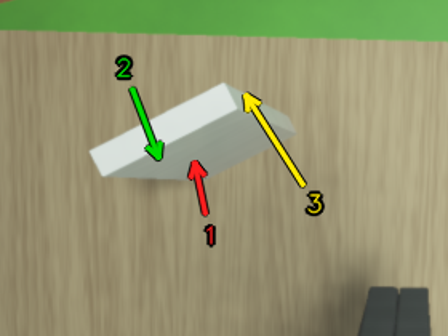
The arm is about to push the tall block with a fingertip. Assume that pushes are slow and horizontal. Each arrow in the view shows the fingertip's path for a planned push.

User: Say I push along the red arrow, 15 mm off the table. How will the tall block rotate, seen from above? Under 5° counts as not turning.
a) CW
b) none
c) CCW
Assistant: a
